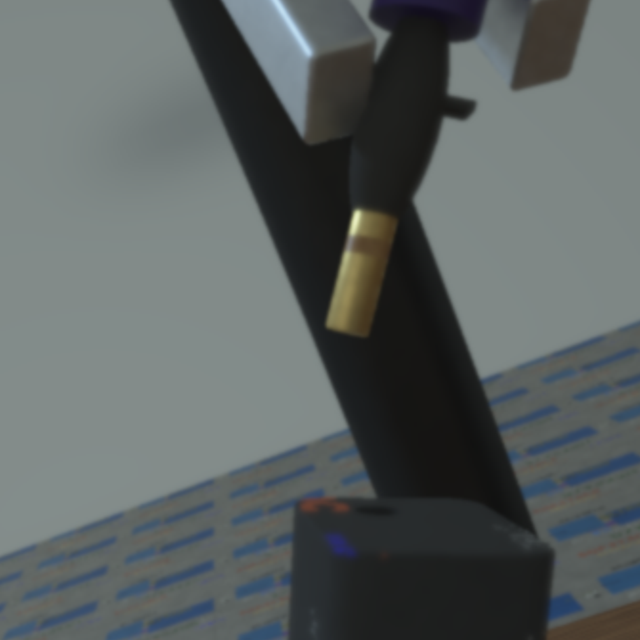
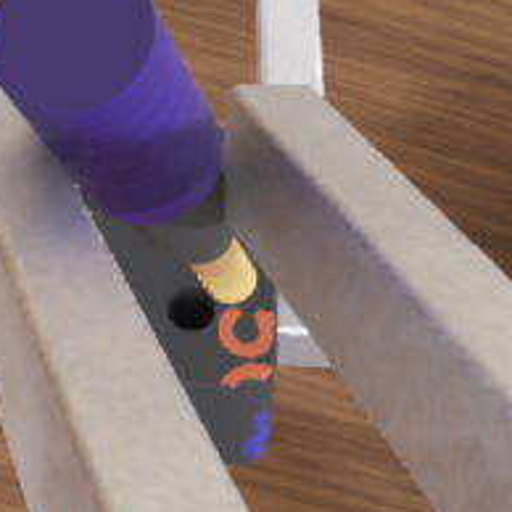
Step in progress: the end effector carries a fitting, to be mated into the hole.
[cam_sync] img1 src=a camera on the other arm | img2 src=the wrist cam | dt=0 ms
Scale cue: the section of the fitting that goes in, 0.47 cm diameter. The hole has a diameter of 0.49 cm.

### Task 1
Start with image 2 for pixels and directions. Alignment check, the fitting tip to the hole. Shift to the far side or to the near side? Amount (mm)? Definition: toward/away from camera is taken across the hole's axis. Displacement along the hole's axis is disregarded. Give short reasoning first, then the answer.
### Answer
Image 2: tip at [230, 279], hole at [190, 308]
Image 1: tip at [346, 332], hole at [377, 510]
Let g be the gap along the axis, d the offset away from image 2's camera, and s the offset to the right in image 2
s ≈ 3.8 mm
In image 2 it looks 2.8 mm out along the axis: 0.34 g + 0.94 d - 0.03 s = 2.8
In image 1 it looks 19.2 mm out along the axis: 0.98 g - 0.18 d - 0.04 s = 19.2
Solving: g = 19.1 mm, d = -3.8 mm
Answer: 3.8 mm to the far side

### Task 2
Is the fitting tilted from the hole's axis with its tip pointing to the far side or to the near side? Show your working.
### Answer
Tip at [230, 279]
50 mm back along its center line: [84, 58]
If it were straight, that would be at [239, 10]
The difference has a component of 42.0 px to the near side
At about 12.75 px/mm, that's 42.0 / 12.75 = 3.3 mm
Its tail end leans asin(3.3 / 50) = 4° that way, so its tip points to the far side
Answer: Far side

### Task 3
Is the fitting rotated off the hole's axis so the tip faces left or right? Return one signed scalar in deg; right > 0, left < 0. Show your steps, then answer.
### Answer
Tip at [230, 279]
50 mm back along its center line: [84, 58]
If it were straight, that would be at [239, 10]
The difference has a component of 154.6 px left
At about 15.06 px/mm, that's 154.6 / 15.06 = 10.3 mm
Its tail end leans asin(10.3 / 50) = 12° that way, so its tip points right
Answer: 12
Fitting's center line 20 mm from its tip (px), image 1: [393, 143]
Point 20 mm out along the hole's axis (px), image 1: [389, 324]
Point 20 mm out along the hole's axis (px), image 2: [189, 234]
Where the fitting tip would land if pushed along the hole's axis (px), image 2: [228, 347]
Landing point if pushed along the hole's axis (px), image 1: [337, 503]

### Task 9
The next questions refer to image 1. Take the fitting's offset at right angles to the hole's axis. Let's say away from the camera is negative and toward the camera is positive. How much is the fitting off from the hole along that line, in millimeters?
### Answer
-3.1 mm

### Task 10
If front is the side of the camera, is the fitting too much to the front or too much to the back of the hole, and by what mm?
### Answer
Too much to the back, 3.1 mm.
